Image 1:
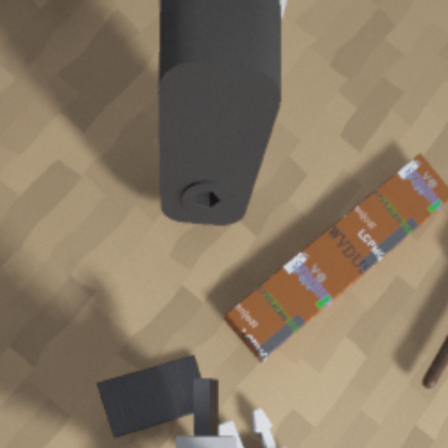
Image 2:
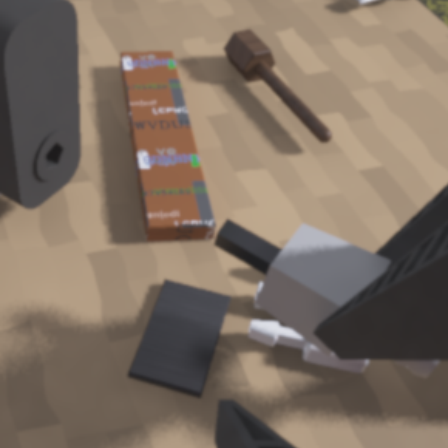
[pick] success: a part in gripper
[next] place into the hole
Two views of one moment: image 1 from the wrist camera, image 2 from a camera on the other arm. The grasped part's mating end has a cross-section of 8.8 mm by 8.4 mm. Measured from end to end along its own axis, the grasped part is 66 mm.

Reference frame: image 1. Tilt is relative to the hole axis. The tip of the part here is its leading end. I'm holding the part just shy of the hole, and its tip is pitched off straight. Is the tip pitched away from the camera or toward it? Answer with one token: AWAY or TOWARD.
TOWARD
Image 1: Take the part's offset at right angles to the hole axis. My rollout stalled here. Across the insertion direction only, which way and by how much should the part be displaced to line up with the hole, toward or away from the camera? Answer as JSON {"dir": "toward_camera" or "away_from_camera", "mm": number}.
{"dir": "away_from_camera", "mm": 5}
